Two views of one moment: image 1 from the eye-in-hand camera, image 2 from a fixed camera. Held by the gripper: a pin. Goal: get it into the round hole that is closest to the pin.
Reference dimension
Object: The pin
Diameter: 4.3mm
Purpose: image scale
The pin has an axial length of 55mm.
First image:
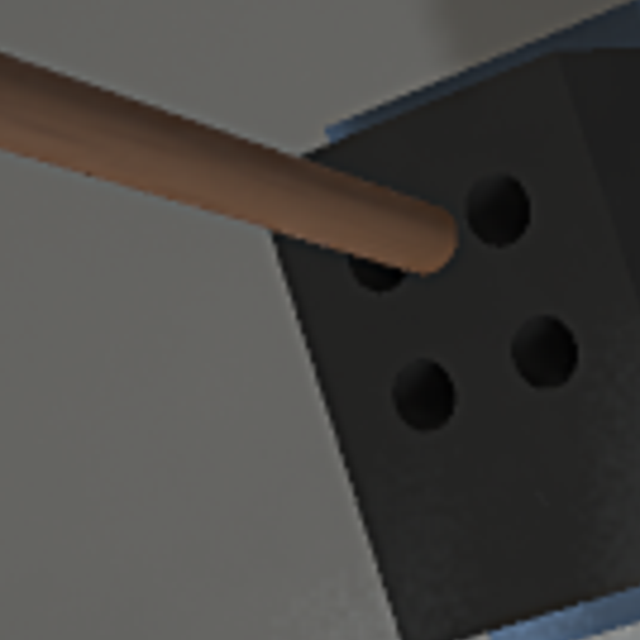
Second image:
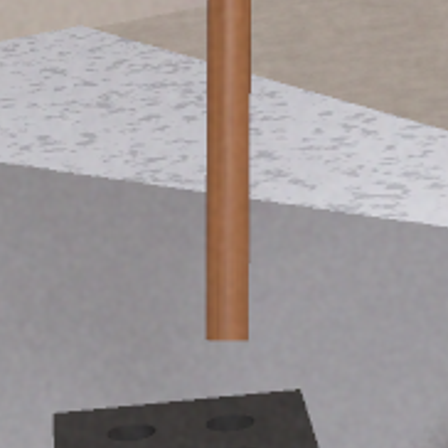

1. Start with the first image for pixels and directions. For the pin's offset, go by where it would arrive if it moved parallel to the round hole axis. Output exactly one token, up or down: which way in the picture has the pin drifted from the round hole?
down

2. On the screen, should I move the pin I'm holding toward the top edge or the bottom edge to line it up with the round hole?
top

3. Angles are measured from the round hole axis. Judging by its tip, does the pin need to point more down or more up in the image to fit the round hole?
up

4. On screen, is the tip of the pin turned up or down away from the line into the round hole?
down

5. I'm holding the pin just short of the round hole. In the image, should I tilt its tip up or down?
Up

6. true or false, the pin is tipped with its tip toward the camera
false
